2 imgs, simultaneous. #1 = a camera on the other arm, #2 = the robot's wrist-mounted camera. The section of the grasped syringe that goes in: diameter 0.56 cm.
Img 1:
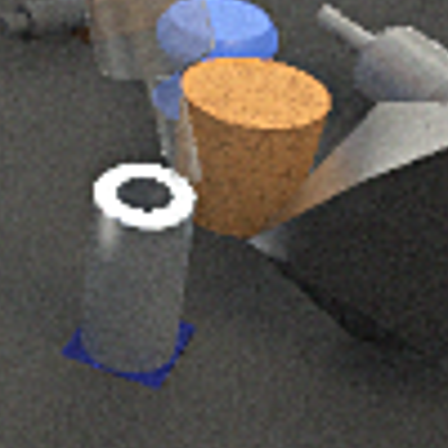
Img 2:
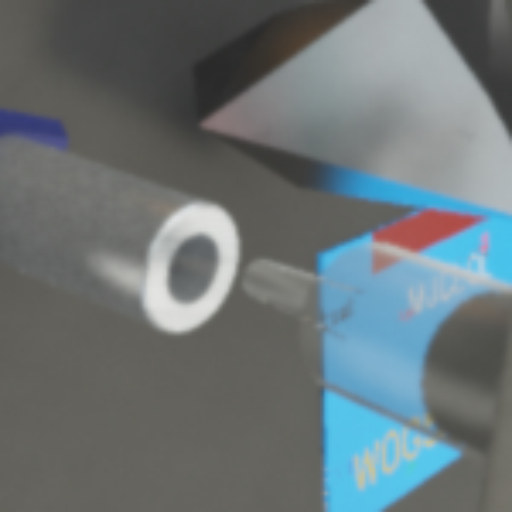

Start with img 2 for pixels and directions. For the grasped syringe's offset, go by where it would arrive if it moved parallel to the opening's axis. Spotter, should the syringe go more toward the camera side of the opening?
Yes
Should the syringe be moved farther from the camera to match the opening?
No
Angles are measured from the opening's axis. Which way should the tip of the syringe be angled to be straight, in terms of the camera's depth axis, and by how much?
Toward the camera, 19°
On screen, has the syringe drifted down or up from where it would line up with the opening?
Up
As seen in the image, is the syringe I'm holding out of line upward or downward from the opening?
upward
